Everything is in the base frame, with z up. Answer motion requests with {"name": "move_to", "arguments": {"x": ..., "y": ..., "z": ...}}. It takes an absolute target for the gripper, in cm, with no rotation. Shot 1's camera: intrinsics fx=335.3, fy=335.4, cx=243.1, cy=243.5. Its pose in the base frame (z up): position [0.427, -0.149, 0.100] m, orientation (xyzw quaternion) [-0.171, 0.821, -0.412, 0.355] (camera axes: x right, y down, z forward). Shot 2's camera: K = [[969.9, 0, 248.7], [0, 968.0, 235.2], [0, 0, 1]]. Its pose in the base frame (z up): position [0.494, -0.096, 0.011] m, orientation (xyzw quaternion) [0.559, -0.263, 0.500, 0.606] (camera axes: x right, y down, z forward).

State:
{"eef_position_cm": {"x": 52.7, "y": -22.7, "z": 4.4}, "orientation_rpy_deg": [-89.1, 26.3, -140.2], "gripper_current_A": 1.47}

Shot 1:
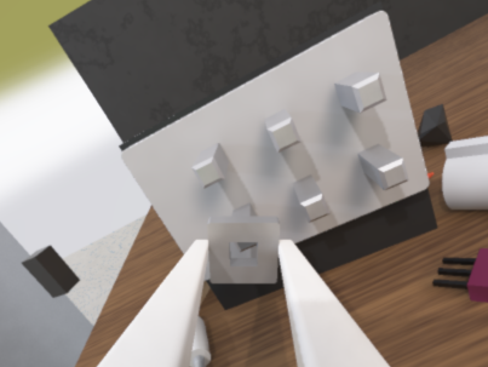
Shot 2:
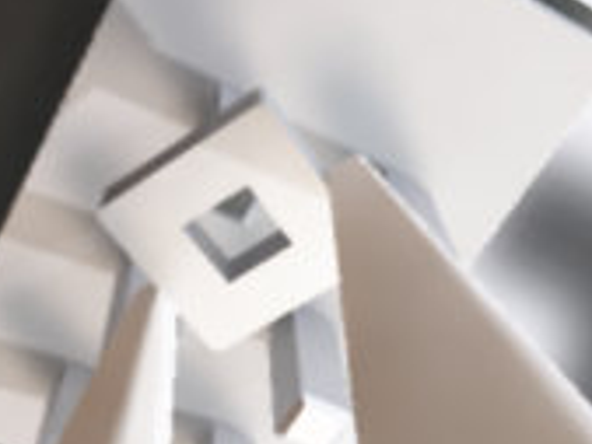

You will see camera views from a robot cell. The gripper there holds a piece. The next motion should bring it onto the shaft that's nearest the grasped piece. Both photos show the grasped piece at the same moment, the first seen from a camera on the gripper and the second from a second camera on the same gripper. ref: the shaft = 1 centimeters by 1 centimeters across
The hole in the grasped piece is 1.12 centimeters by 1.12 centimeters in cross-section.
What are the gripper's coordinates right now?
{"x": 52.7, "y": -22.7, "z": 4.4}
